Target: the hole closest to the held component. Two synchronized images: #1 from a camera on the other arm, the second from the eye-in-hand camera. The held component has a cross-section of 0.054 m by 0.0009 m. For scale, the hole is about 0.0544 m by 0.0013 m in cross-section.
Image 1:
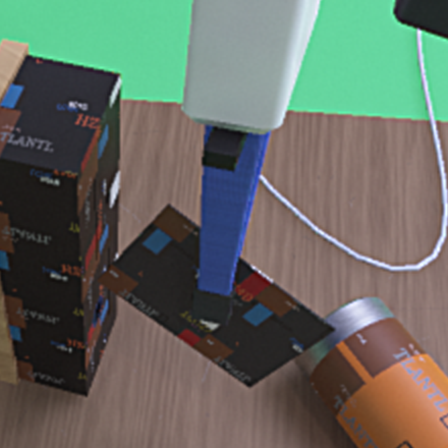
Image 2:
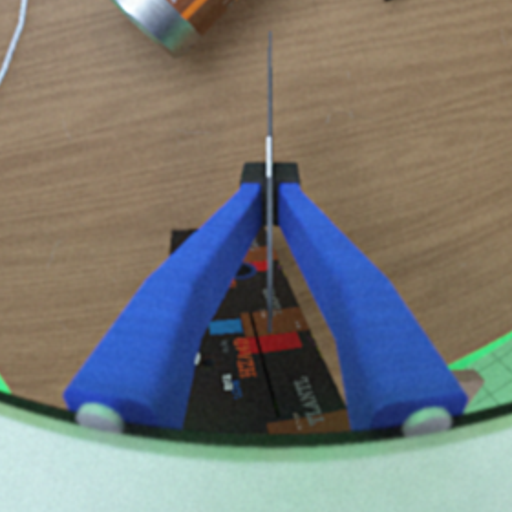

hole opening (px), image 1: (96,226)
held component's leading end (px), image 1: (130,244)
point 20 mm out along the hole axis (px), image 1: (143,237)
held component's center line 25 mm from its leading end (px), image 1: (178,279)
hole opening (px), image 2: (262,357)
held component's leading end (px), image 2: (270,318)
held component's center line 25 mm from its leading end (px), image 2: (270,242)
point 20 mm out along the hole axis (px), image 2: (260,311)
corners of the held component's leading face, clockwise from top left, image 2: (270,309), (272,309), (271,331), (267,331)
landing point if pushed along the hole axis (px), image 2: (271,353)
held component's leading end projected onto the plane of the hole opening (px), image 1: (93,235)
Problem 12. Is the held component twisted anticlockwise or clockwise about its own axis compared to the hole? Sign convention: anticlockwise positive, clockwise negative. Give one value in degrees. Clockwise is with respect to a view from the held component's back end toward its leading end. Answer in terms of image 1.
-11.1
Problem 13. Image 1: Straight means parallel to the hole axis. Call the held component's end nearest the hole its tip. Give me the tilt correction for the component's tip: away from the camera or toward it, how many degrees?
Away from the camera, 19.6°
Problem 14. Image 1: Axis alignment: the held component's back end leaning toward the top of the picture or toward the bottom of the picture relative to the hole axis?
down
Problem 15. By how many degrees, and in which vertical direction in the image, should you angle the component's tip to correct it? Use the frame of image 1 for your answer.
21.9° down
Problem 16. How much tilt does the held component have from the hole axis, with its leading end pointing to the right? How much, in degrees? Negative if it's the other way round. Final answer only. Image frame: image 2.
-1.1
